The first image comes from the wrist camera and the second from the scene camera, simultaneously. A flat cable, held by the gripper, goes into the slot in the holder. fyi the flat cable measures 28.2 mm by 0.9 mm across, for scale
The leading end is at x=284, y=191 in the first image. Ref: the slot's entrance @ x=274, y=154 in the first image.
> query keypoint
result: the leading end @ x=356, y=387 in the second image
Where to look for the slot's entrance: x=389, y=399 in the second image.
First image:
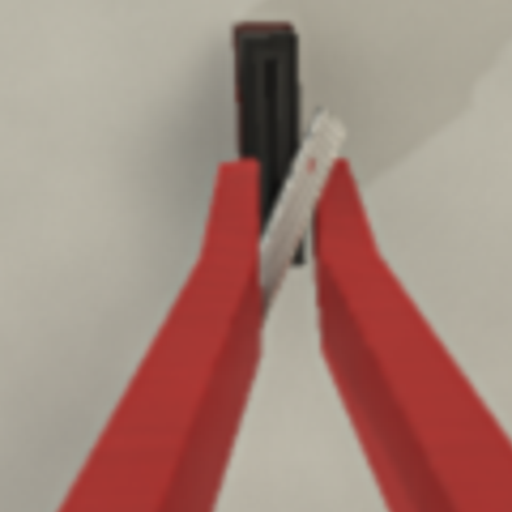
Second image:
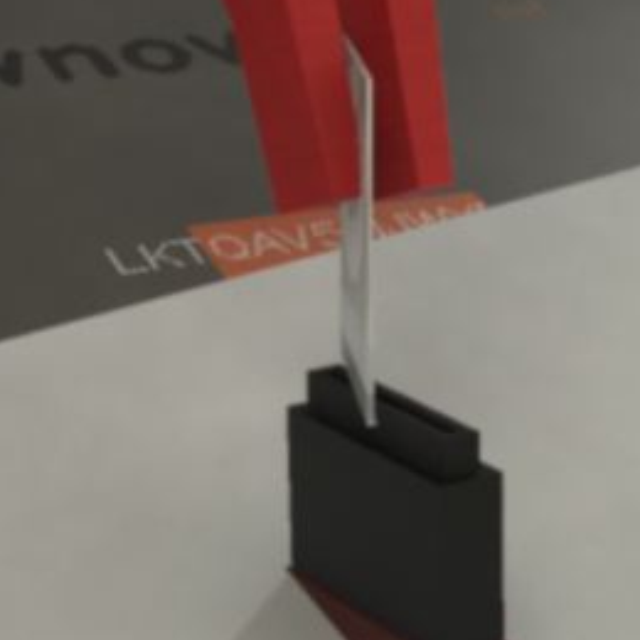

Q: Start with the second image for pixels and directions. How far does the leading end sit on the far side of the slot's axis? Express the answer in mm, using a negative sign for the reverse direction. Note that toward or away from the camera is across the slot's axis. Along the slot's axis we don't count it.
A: 4
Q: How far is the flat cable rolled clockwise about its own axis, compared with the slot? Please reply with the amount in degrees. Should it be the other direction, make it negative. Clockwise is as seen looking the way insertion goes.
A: 25
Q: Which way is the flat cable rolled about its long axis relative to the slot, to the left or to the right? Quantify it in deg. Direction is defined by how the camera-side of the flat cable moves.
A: Left, 25°
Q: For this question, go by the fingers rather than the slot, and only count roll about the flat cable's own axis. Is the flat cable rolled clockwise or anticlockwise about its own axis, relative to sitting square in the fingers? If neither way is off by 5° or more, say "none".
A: Clockwise
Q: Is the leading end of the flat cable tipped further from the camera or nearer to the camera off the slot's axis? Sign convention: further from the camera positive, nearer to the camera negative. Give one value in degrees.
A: 1
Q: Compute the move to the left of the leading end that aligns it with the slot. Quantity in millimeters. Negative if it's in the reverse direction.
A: -4
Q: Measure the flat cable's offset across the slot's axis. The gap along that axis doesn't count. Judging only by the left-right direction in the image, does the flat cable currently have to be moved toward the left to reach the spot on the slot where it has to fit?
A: No
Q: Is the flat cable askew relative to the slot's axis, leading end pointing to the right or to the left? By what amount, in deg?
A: Left, 1°
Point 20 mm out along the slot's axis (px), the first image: x=280, y=171
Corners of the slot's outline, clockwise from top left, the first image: x=266, y=60, x=276, y=60, x=283, y=248, x=273, y=248
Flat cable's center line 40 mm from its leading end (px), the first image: x=298, y=230
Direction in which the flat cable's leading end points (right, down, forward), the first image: [0.03, -0.01, 1.00]
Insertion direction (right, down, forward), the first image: [0.02, -0.03, 1.00]
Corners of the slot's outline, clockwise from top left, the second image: x=324, y=371, x=334, y=369, x=459, y=430, x=448, y=432
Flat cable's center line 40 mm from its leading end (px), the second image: x=354, y=77
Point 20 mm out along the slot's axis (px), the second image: x=386, y=245
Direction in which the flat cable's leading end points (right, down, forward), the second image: [0.01, 0.96, 0.28]
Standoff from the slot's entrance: 0 mm
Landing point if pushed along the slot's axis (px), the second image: x=357, y=390
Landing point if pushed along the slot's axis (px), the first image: x=284, y=191
